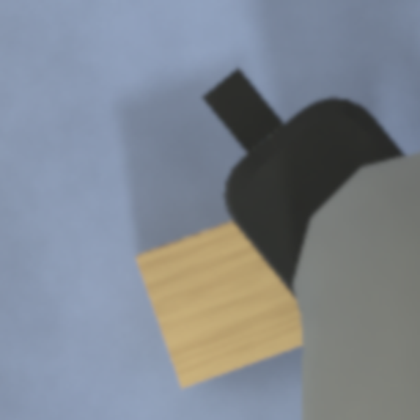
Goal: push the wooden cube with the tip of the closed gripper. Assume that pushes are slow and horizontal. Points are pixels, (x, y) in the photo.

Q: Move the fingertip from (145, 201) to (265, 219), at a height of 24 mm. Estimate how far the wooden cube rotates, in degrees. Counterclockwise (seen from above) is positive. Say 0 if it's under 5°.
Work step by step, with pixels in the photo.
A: In the photo, it goes mostly right.
The center of mass is at (221, 296).
The push's line passes above the center of mass.
Pushing right, above the center of mass, turns it clockwise.
Answer: -21
